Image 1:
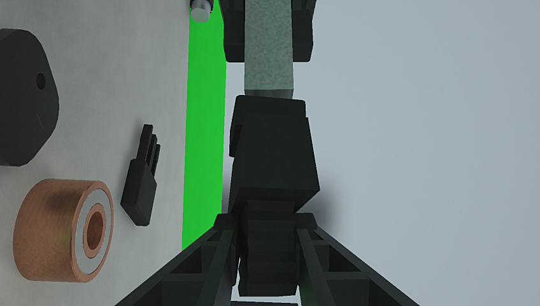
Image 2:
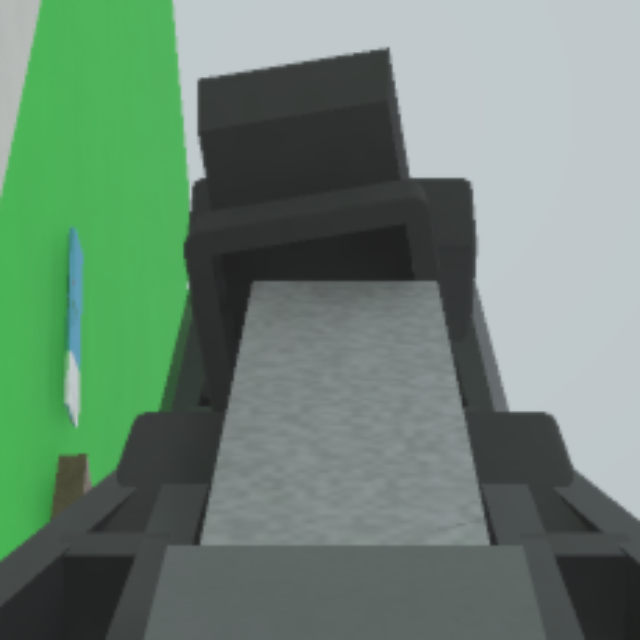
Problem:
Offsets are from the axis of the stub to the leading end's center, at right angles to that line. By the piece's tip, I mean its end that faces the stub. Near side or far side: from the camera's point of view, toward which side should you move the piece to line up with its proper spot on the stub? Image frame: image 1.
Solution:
Near side
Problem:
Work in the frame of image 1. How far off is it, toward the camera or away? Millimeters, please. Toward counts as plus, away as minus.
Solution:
-1.9 mm
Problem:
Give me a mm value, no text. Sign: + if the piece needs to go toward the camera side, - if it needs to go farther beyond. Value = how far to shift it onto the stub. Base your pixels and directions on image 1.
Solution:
1.9
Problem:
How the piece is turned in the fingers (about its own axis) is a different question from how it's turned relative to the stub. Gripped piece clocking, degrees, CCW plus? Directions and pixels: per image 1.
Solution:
-9°
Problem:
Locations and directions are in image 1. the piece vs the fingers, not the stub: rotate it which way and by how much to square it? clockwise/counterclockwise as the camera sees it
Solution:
counterclockwise, 9°
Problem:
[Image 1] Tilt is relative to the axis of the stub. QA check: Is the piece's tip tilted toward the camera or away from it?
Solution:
The tip is tilted 4° away from the camera.
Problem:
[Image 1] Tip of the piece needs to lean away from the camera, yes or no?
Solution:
No
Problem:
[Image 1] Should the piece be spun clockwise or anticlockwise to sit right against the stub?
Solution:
anticlockwise
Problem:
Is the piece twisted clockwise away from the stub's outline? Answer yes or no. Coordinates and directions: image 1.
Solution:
Yes
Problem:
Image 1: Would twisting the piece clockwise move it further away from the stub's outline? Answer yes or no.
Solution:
Yes
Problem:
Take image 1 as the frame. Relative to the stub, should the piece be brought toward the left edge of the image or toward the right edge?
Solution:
It should be brought toward the right edge.
